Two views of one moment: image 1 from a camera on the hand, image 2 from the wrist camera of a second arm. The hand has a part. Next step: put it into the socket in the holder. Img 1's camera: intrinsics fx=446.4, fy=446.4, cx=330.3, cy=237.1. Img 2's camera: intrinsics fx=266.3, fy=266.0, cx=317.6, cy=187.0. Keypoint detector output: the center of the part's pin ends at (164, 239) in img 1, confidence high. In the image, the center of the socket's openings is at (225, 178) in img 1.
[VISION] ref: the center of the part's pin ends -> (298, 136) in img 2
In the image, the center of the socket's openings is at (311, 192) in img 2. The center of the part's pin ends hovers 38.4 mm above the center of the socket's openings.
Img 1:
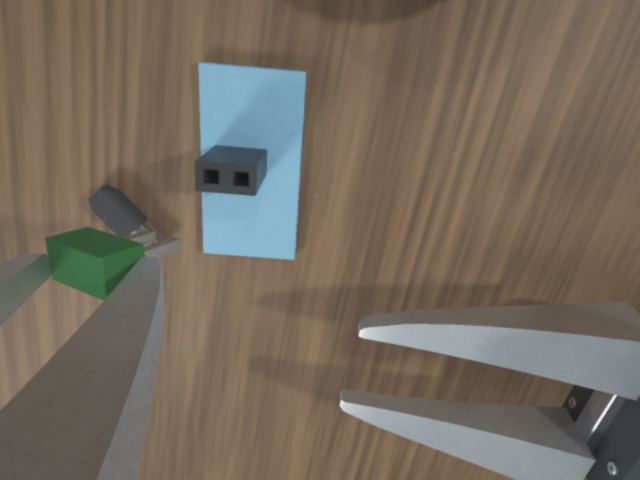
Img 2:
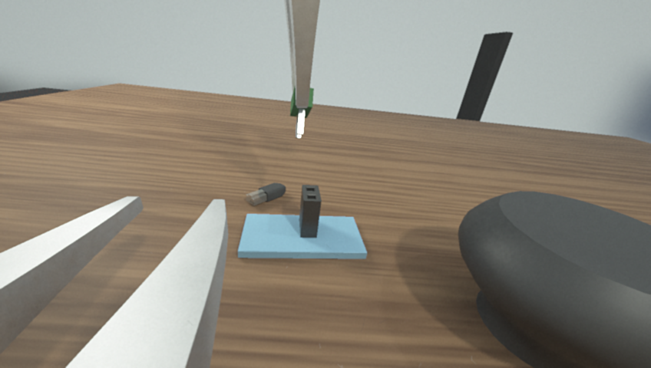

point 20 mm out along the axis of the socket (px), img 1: (214, 193)
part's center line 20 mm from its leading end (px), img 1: (109, 257)
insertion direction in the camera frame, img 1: [0.00, -0.38, 0.92]
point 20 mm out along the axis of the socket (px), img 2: (313, 167)
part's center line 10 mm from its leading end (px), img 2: (299, 122)
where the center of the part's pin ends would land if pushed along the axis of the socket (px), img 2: (295, 184)
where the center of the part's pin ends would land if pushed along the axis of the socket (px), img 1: (196, 203)

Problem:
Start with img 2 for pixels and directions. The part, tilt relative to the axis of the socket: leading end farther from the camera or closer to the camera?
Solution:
closer

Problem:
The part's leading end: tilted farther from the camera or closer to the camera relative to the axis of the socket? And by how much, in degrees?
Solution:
30.0° closer

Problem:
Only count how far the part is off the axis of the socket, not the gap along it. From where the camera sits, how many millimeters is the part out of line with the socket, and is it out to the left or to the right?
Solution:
12.4 mm, to the left

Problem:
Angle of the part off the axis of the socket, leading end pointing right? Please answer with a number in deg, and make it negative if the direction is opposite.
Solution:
1.0

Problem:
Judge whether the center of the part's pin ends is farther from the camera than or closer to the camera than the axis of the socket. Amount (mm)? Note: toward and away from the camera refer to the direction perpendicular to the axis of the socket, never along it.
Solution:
11.0 mm farther

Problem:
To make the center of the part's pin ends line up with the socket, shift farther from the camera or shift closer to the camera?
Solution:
closer
